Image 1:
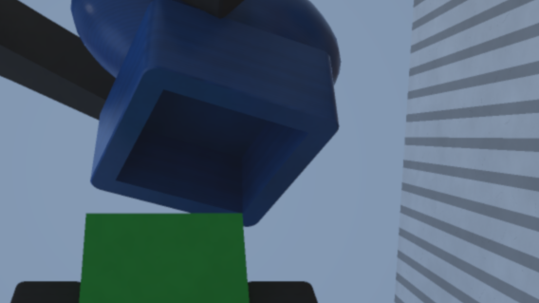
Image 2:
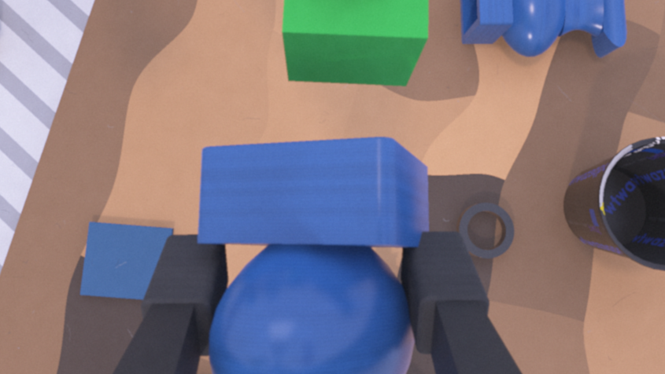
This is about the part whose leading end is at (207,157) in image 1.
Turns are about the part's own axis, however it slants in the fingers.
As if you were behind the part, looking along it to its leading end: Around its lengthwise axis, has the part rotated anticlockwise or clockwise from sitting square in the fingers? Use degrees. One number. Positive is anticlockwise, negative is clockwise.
+20

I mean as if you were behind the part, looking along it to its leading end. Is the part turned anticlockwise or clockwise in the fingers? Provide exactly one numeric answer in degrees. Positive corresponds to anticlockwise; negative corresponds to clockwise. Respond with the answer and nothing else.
+20

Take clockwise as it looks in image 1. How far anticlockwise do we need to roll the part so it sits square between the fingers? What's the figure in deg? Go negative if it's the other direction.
+20

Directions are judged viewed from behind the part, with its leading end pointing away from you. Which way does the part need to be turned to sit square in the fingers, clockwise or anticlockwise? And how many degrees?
clockwise, 20°
